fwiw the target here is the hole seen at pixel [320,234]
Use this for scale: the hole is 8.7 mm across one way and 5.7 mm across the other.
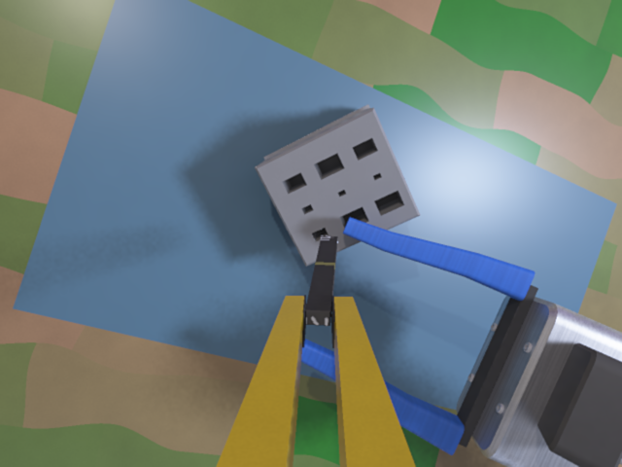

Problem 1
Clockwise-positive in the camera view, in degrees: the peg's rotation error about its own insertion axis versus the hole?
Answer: 27°

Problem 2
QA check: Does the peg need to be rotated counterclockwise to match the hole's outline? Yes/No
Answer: Yes

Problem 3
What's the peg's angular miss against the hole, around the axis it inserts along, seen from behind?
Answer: 27 degrees clockwise

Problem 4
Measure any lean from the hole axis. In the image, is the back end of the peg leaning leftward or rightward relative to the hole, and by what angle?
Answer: Leftward, 2°

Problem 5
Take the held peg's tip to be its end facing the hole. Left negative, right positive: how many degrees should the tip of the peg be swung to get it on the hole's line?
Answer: -2°

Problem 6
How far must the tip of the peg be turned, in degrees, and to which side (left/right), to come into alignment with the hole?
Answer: 2 degrees, left

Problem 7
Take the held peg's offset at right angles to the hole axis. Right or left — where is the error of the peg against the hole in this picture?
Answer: Right

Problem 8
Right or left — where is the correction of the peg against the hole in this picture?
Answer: Left

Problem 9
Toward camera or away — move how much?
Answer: 6 mm away from the camera.
